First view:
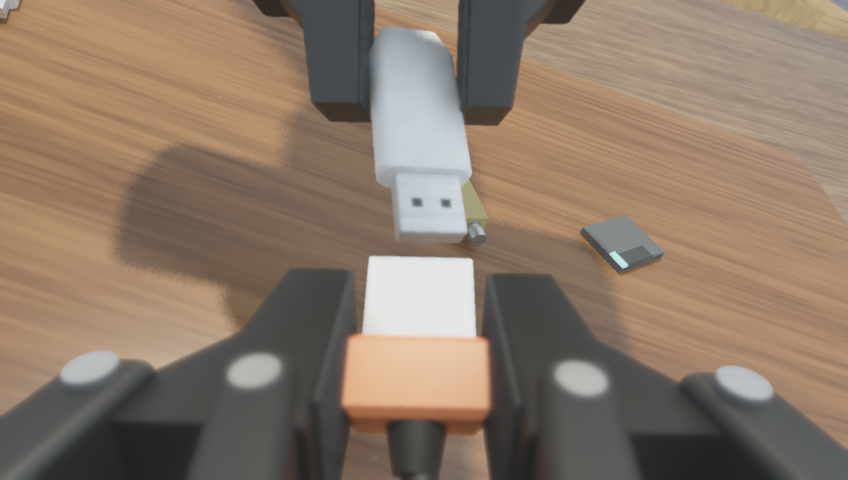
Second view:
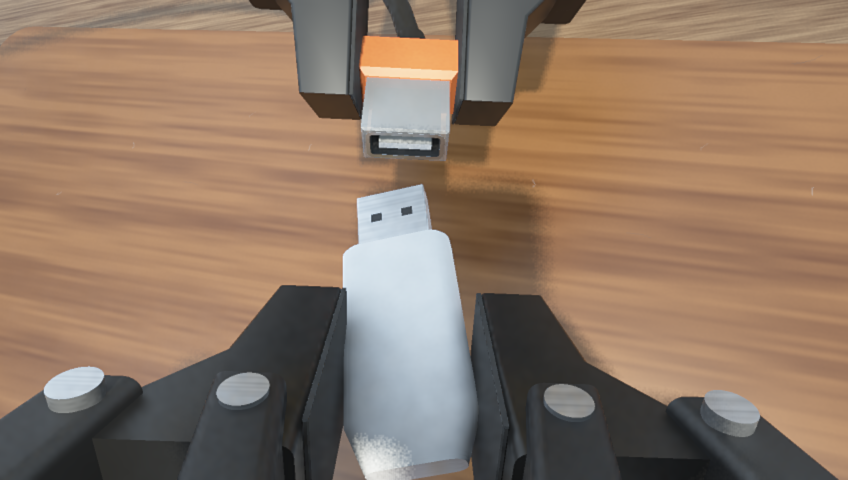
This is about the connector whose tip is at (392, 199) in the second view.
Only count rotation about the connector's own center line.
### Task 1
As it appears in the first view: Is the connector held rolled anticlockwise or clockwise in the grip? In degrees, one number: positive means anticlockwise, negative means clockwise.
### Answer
-14

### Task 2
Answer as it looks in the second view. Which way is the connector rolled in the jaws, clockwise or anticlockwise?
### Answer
Anticlockwise

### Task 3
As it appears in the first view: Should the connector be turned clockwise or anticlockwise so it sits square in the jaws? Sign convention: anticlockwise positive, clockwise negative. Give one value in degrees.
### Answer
14

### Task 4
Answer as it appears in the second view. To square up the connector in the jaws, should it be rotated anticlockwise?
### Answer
No
